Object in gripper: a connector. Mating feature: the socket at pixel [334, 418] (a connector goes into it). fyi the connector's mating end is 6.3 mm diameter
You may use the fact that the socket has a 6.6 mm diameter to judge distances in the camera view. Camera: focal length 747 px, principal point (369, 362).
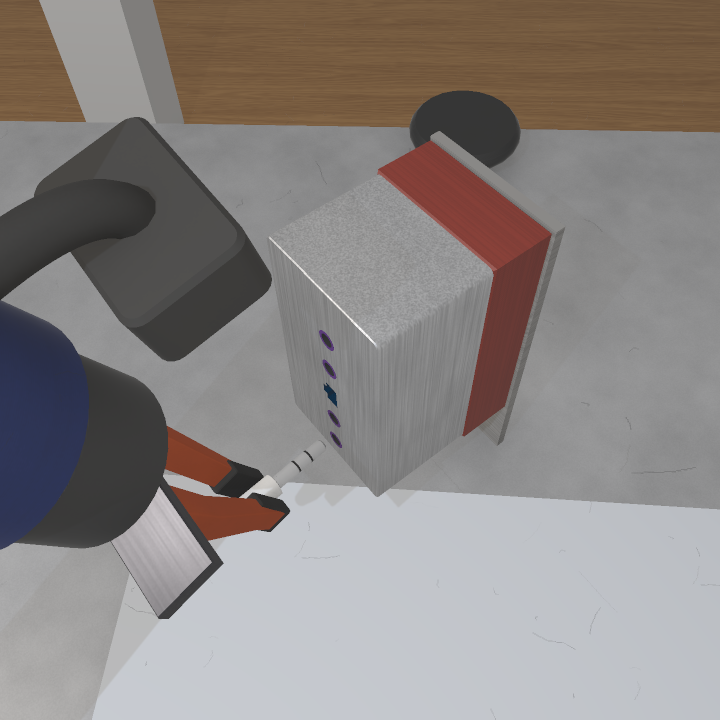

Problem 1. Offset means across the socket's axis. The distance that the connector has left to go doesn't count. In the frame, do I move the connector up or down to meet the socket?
up

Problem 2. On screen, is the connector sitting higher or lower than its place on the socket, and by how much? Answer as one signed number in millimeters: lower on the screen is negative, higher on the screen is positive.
-7 mm

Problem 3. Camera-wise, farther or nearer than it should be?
Farther

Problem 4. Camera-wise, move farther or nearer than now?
Nearer

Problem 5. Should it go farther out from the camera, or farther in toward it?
Farther in toward the camera, 16 mm.

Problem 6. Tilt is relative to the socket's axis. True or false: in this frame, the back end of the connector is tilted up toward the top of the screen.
False
